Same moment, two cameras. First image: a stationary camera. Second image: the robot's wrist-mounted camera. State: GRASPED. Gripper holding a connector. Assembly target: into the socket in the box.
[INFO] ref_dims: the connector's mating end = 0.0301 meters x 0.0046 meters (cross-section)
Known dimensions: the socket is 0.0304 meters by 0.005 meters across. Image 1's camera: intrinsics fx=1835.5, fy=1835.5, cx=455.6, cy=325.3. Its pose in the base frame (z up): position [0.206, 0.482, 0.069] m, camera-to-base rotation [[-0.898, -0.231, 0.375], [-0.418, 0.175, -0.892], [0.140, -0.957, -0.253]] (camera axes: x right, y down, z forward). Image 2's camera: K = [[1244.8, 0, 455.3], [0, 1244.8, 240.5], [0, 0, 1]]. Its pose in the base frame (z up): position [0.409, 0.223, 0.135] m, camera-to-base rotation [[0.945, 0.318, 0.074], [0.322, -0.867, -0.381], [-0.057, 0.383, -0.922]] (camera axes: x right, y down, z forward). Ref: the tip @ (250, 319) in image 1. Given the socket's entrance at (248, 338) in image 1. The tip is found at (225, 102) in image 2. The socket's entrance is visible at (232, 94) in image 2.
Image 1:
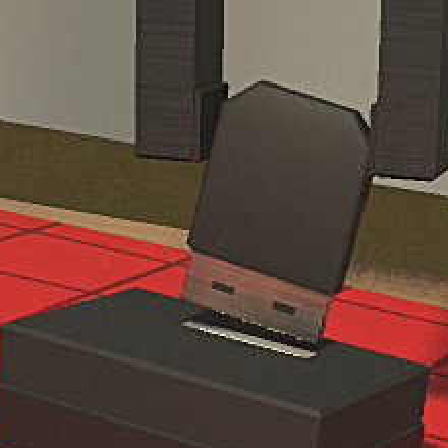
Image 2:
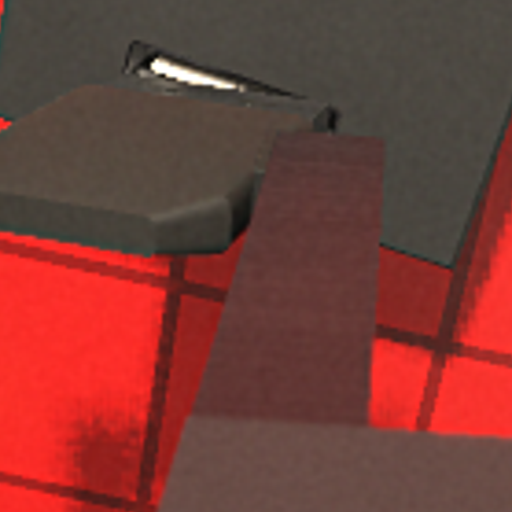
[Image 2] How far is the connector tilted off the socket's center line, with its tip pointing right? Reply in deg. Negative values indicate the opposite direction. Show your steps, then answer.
Tip at (225, 102)
30 mm back along its center line: (133, 169)
If it were straight, that would be at (167, 174)
The difference has a component of 34.2 px left
At about 8.36 px/mm, that's 34.2 / 8.36 = 4.1 mm
Its tail end leans asin(4.1 / 30) = 8° that way, so its tip points right
So: 8
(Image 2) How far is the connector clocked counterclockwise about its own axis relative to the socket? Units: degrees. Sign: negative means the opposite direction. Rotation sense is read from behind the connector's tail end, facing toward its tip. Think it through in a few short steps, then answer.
Across its tip, its midline runs from (225, 118) to (226, 86)
Matched to the socket, that would run from (221, 117) to (229, 87)
So it's rolled about 14° counterclockwise
So: 14
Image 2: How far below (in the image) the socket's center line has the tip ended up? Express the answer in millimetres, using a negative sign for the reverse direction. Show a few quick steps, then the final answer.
Tip at (225, 102), socket at (232, 94)
Gap along the axis ≈ 4.2 mm
Pushed straight in, it lands at (232, 94)
Its miss has a component of 0.1 px up in the image
Scale that way ≈ 6.79 px/mm
Offset = 0.1 / 6.79 = 0.0 mm
So: 0.0
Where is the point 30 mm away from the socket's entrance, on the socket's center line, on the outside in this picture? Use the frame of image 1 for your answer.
(264, 196)
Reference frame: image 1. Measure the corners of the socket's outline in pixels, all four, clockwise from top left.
(179, 324), (192, 319), (318, 354), (306, 358)
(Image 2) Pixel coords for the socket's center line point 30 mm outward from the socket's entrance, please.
(177, 162)
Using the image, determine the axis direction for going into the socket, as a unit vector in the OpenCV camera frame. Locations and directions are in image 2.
[0.06, -0.38, 0.92]
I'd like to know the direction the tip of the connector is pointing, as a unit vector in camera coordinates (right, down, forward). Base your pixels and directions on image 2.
[0.19, -0.36, 0.91]
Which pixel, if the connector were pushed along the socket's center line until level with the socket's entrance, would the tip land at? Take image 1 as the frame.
(248, 338)
